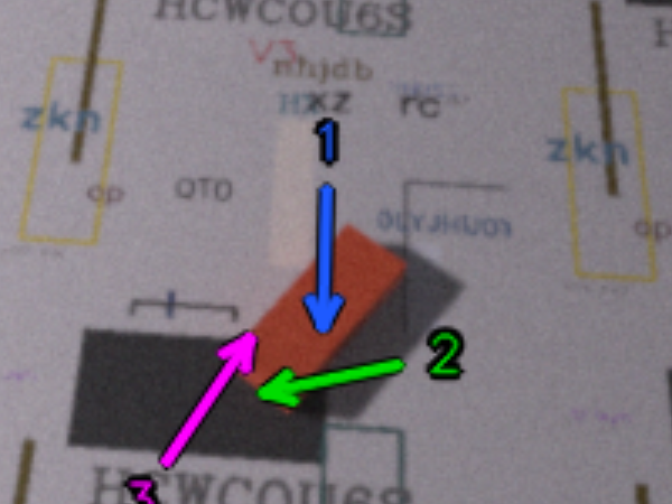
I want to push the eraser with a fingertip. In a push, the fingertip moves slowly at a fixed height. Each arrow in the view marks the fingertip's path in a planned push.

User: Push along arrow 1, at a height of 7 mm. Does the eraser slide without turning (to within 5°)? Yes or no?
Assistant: No
